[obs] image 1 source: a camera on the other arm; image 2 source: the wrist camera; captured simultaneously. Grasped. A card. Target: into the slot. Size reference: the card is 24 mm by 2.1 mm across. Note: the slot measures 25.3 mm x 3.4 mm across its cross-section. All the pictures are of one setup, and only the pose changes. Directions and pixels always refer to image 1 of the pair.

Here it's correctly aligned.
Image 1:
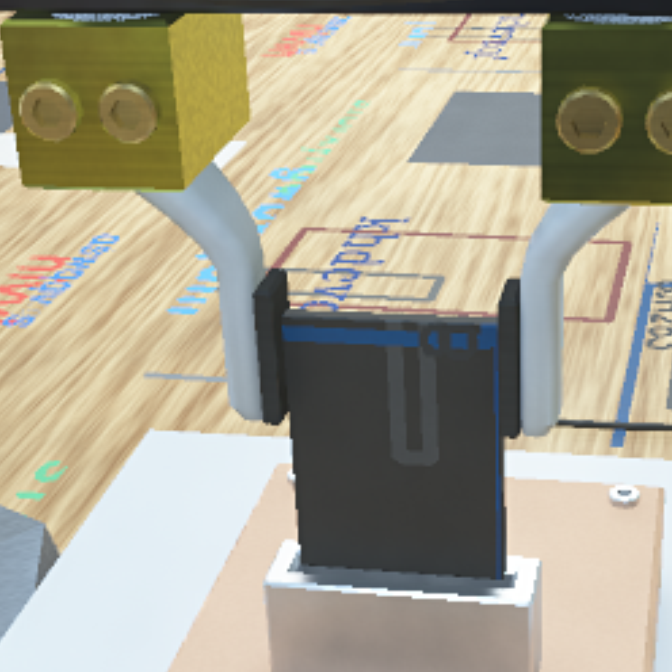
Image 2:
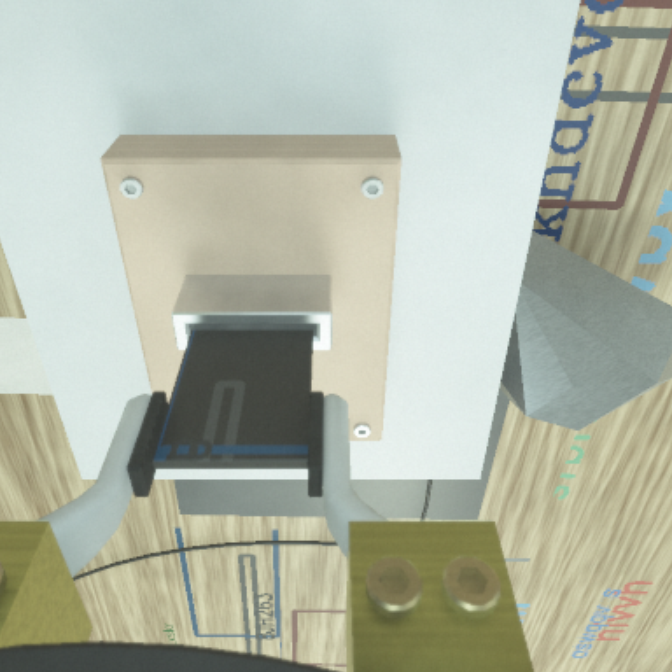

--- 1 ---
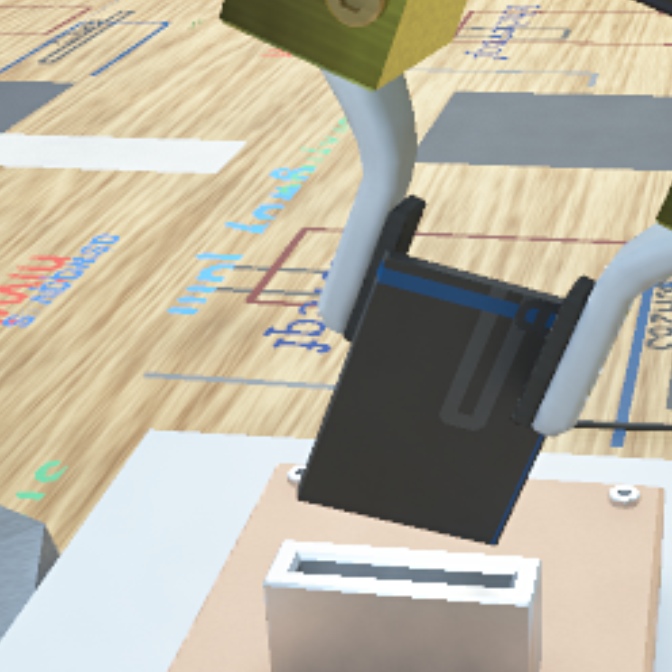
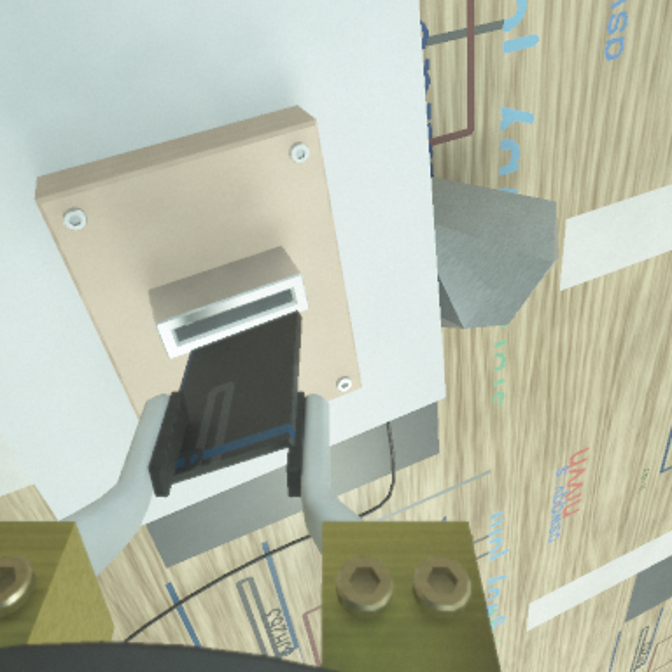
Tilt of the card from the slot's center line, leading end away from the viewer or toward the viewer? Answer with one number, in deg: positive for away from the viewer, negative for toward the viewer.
+5.1
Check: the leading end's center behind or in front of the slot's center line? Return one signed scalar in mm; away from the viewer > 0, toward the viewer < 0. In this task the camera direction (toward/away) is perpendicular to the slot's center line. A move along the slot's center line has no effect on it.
-0.3
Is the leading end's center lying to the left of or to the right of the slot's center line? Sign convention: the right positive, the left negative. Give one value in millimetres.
-0.4
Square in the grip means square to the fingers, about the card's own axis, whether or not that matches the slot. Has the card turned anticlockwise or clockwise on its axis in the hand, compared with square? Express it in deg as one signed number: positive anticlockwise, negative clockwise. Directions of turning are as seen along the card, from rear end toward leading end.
+24.7
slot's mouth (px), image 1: [402, 569]
